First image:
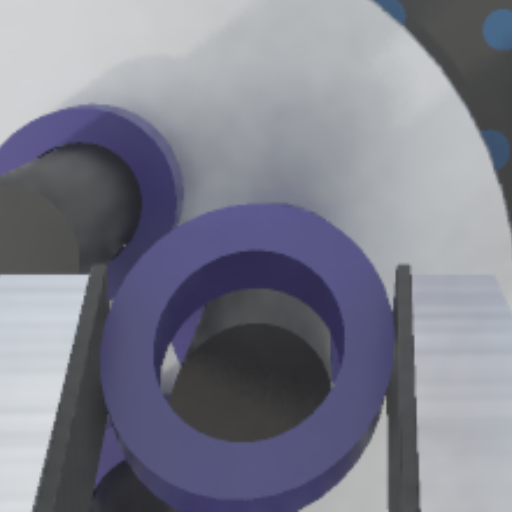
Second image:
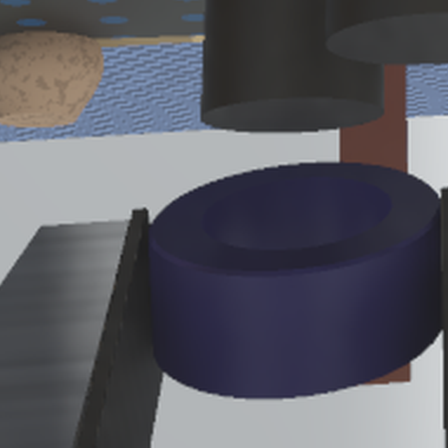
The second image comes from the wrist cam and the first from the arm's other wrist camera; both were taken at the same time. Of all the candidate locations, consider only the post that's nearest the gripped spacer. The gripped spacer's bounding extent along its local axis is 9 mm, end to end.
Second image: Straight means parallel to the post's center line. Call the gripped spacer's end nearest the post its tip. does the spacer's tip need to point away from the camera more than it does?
yes
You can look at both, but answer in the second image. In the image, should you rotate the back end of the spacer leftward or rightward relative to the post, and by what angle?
Leftward, 3°
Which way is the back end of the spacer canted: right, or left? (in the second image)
It's canted right.
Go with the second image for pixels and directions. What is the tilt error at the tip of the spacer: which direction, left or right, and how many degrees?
Left, 3°
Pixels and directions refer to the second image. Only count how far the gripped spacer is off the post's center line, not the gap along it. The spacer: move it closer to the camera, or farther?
Closer
